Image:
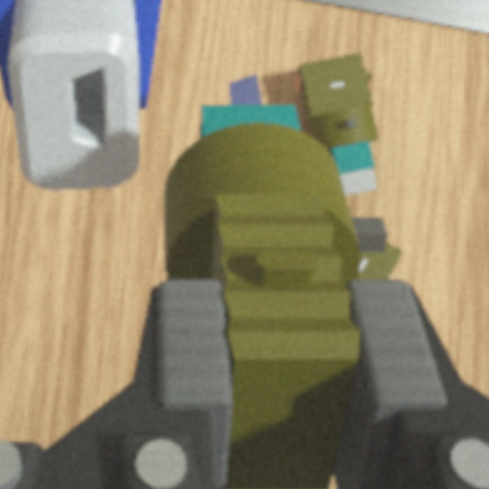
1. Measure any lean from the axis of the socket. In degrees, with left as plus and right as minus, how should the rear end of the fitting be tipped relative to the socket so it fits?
-3°
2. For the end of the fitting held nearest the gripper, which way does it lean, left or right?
left
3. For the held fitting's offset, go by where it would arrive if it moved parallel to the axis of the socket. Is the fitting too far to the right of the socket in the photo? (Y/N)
Y
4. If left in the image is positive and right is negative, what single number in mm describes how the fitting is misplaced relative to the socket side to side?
-25.5 mm
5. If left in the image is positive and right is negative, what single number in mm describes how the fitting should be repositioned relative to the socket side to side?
+25.5 mm
